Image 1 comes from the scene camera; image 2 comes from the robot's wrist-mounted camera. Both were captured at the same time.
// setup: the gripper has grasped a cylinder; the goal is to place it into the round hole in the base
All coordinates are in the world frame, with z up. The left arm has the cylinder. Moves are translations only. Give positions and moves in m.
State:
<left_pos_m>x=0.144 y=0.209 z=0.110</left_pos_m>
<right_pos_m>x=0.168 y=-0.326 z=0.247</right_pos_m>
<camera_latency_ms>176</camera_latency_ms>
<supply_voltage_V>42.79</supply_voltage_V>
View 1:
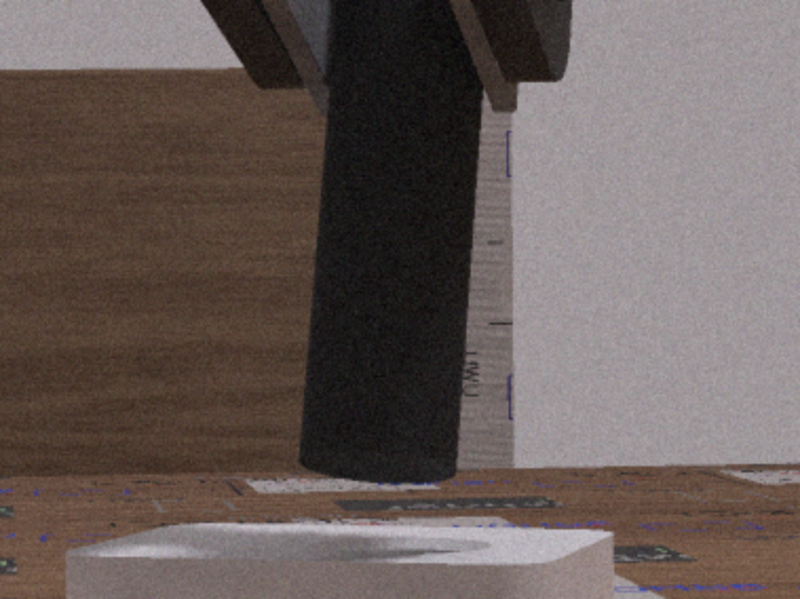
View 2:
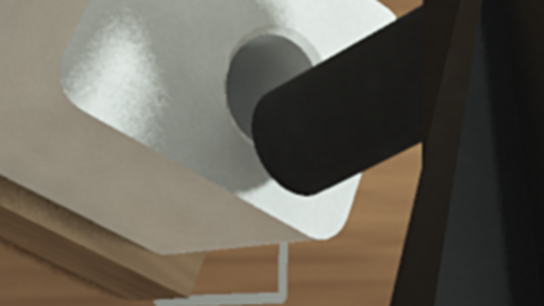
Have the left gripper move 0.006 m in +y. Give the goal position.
x=0.144 y=0.215 z=0.110

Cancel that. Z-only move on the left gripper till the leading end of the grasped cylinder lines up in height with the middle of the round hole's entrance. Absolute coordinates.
x=0.144 y=0.209 z=0.102
